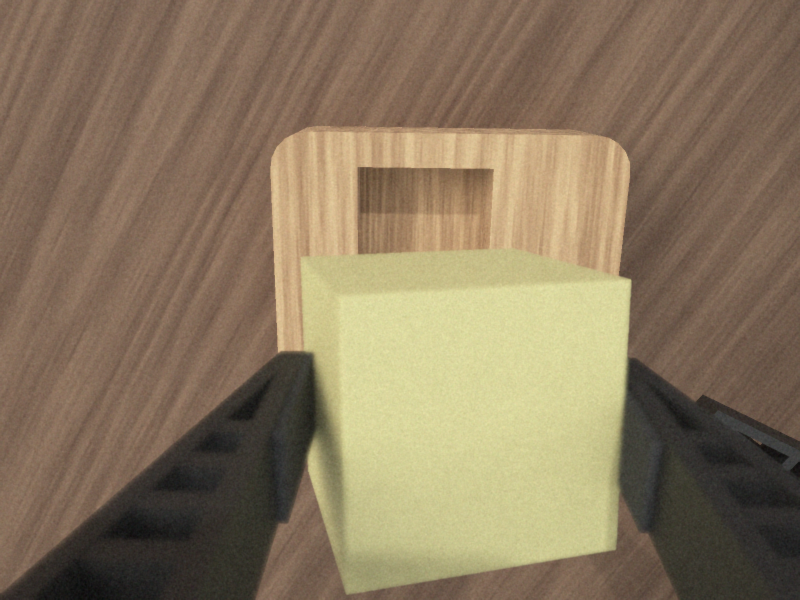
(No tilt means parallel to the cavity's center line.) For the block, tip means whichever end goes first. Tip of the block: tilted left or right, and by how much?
Left by 14°

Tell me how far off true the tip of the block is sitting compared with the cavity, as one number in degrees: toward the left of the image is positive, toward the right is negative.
14°

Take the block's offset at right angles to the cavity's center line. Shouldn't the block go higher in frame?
Yes

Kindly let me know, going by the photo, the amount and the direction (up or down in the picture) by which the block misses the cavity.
Down, 4 mm

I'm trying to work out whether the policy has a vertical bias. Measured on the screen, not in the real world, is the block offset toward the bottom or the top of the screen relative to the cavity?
Bottom

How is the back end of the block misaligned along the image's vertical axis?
Tilted up

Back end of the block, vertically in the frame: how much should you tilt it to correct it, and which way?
6°, down

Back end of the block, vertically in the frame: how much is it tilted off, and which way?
6°, up

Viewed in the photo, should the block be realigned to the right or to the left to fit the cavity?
Right

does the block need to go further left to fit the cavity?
no

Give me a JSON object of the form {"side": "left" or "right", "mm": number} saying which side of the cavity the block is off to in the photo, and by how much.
{"side": "left", "mm": 7}
